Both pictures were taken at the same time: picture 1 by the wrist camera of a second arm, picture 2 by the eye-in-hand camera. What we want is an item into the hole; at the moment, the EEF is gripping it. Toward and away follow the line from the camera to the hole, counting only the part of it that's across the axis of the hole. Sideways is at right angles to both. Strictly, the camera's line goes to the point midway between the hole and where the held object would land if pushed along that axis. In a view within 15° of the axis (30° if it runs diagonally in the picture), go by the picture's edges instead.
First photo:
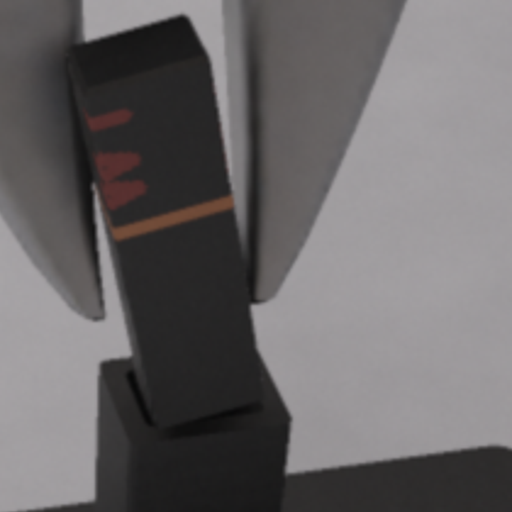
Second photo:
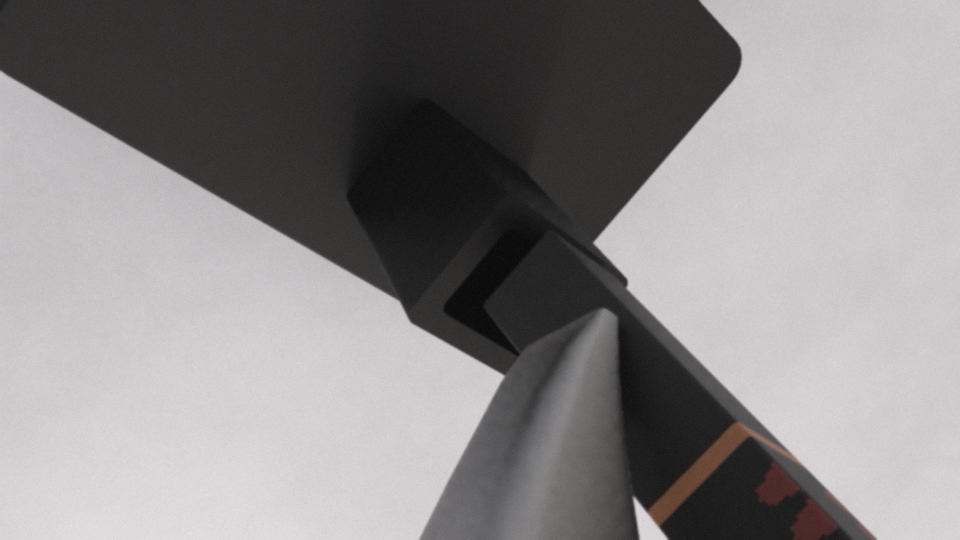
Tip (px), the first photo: (201, 392)
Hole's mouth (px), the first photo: (193, 391)
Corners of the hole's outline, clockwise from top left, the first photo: (123, 370), (238, 355), (266, 411), (146, 428)
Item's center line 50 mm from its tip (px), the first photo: (147, 110)
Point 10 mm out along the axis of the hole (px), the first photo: (197, 338)
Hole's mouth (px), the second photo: (522, 299)
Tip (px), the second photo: (549, 288)
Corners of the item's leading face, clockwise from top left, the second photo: (546, 232), (608, 277), (552, 338), (485, 300)
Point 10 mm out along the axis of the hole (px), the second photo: (552, 339)
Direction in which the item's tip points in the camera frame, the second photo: [-0.47, -0.57, 0.68]
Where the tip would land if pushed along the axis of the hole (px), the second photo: (541, 278)
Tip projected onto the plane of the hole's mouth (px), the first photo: (200, 406)

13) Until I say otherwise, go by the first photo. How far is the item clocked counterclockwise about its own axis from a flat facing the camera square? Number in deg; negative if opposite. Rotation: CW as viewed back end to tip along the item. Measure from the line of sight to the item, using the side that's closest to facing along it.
+7

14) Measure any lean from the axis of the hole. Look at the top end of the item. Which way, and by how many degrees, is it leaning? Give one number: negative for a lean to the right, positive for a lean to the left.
+11°

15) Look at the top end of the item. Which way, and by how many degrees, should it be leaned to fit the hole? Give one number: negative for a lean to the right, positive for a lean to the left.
-11°

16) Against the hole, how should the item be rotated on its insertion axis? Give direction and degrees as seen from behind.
Anticlockwise 2°

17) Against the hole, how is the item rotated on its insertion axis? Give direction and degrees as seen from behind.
Clockwise 2°

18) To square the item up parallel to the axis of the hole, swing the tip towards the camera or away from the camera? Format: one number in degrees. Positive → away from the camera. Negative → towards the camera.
-4

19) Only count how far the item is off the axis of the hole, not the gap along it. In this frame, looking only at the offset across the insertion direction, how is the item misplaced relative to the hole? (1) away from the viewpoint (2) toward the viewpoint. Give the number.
2
